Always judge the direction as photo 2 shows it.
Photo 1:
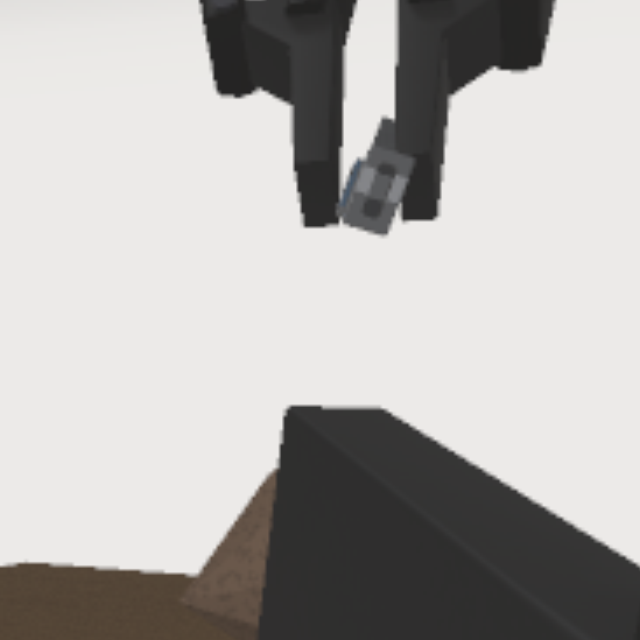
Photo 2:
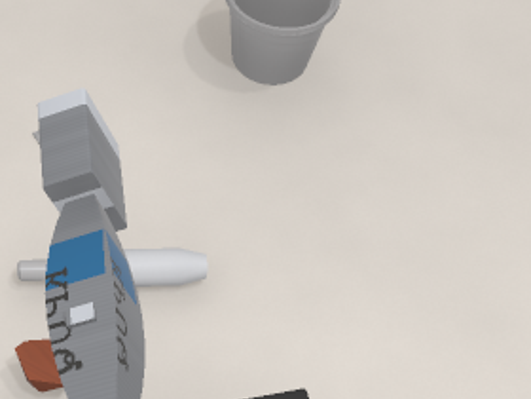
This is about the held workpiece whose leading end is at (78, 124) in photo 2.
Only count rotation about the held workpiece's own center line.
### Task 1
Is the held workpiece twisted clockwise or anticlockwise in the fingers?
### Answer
Anticlockwise
